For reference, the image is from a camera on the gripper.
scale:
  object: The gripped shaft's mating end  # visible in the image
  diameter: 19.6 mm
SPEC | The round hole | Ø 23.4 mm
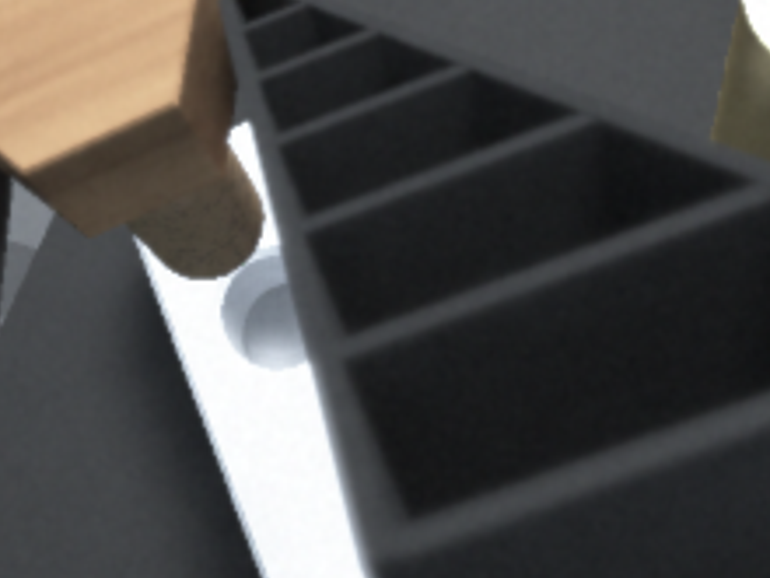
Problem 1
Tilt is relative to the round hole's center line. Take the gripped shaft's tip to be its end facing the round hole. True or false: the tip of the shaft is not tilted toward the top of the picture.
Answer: True
